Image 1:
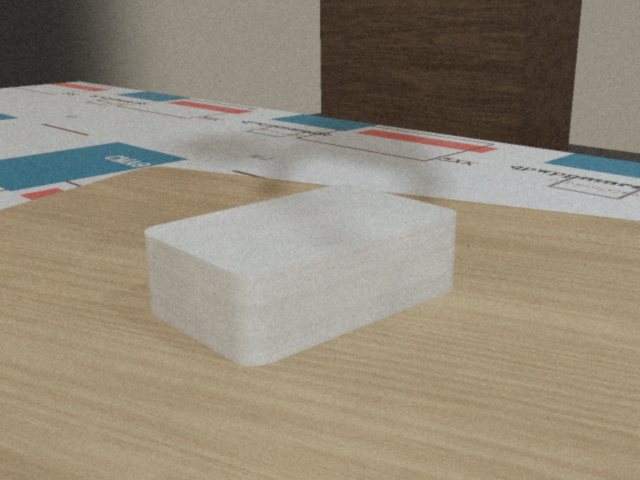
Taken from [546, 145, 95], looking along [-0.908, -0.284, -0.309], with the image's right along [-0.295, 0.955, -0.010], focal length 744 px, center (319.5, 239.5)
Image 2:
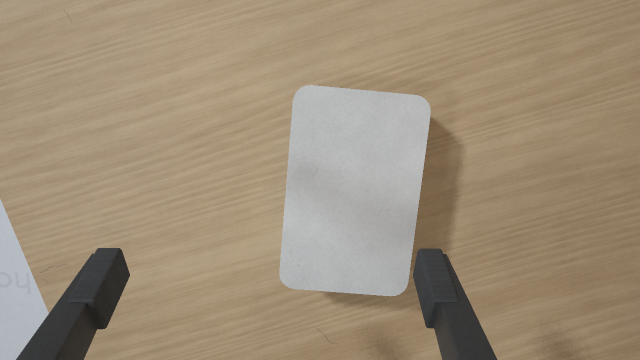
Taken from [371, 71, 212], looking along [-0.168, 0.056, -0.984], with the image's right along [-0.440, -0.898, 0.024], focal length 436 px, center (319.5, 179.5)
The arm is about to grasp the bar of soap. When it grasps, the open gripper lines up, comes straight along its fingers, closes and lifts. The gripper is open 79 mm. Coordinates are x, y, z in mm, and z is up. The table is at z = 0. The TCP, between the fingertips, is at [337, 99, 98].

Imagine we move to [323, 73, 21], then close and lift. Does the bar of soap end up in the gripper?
Yes.
